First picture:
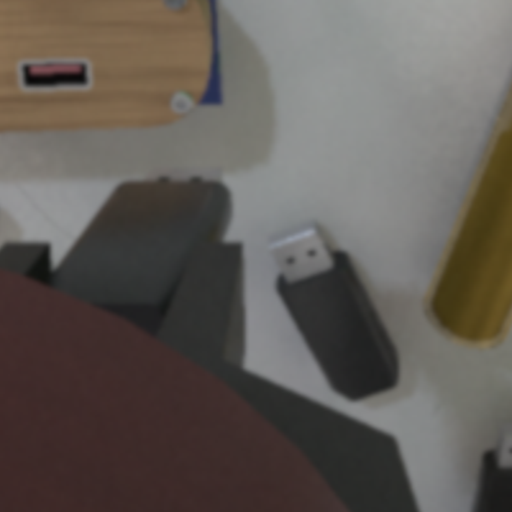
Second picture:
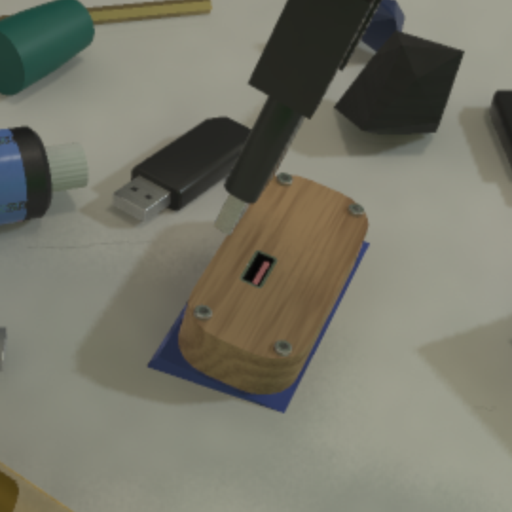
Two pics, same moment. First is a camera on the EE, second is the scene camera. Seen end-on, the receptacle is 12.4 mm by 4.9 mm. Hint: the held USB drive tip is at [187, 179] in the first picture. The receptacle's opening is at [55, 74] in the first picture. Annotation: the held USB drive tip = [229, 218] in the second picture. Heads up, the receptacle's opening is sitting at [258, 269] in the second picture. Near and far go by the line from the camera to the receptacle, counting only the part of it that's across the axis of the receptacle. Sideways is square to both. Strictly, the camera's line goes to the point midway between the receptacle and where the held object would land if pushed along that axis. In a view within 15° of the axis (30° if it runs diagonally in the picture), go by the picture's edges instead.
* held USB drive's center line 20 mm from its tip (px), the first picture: [162, 223]
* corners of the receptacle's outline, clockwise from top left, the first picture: [21, 63], [86, 62], [88, 85], [24, 87]
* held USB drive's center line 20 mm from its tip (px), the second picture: [263, 153]
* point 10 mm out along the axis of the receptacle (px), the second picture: [268, 241]
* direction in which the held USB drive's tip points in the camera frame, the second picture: [-0.38, 0.67, 0.63]
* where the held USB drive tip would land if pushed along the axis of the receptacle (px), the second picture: [197, 324]
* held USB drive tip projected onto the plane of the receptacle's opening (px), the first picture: [202, 99]

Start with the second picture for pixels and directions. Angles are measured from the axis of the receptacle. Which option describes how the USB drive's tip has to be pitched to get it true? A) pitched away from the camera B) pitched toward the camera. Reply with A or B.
A

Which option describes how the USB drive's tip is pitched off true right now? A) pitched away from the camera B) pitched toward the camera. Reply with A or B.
B

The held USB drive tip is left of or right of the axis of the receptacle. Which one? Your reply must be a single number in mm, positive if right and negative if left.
-10.6

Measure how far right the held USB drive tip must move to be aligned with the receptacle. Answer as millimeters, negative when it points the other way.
+10.6

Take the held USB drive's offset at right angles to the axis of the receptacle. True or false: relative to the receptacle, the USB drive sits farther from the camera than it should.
False

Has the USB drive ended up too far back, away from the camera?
No

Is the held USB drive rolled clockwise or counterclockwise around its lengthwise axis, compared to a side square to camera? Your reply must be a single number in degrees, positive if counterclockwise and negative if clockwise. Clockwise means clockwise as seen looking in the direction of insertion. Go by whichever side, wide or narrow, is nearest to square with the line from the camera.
-4

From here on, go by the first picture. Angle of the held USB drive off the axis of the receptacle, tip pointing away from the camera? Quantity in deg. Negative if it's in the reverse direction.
+5

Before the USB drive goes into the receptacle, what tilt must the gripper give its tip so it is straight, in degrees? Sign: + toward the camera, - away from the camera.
+5°
